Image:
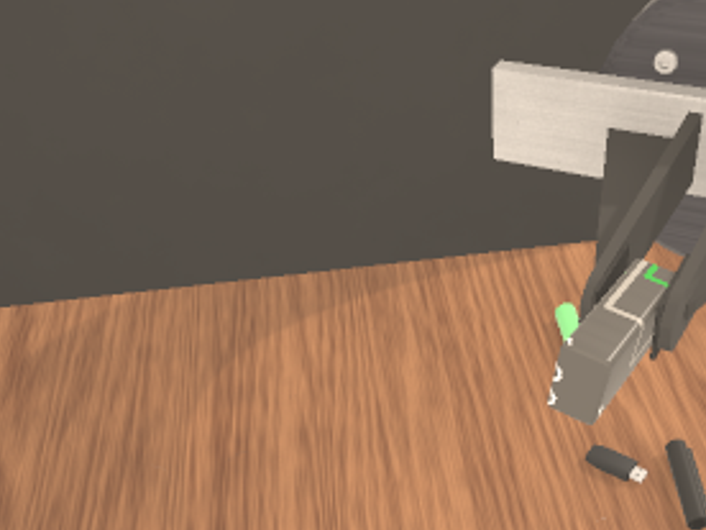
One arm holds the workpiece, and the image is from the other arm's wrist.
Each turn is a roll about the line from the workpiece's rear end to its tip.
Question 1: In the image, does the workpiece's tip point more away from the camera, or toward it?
toward
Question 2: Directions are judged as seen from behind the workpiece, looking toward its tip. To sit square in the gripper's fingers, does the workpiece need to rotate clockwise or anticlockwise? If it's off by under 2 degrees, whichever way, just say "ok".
clockwise
